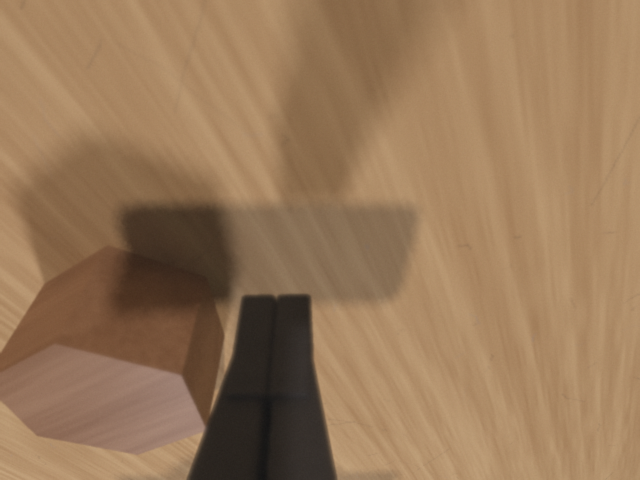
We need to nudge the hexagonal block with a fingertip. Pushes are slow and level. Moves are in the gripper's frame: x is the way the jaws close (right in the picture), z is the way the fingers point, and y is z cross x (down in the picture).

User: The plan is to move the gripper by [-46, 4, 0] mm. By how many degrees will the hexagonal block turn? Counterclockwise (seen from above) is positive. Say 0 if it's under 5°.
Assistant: 35

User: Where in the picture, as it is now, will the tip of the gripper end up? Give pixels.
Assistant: [84, 337]
